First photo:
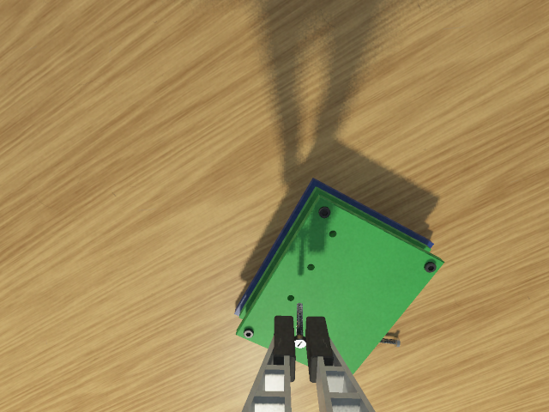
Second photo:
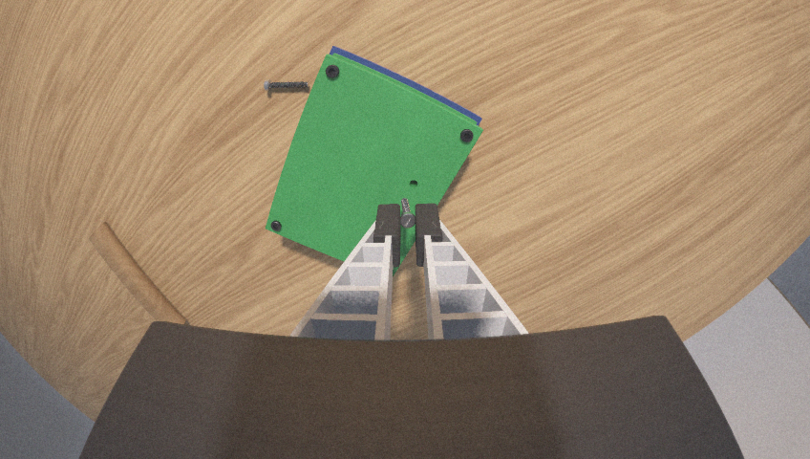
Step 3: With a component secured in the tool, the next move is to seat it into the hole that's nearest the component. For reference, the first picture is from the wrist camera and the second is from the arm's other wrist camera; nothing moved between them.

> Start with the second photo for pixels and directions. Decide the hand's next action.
Tilt the component's rear end 3.3° left and 7.6° away from the camera, pivoting on its tip. Shift the component 4 mm right and 4 mm toward the camera. Then push it straight in.
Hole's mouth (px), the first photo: (290, 298)
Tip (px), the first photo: (299, 304)
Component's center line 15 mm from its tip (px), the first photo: (299, 329)
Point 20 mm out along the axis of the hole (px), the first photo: (292, 325)
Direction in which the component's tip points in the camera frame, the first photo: [0.07, -0.44, 0.90]
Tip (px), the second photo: (404, 201)
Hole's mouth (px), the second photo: (413, 183)
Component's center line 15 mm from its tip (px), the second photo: (406, 214)
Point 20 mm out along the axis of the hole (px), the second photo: (414, 204)
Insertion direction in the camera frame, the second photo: [0.00, -0.53, 0.85]
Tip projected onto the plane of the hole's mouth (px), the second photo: (404, 191)
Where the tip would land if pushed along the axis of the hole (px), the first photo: (298, 292)
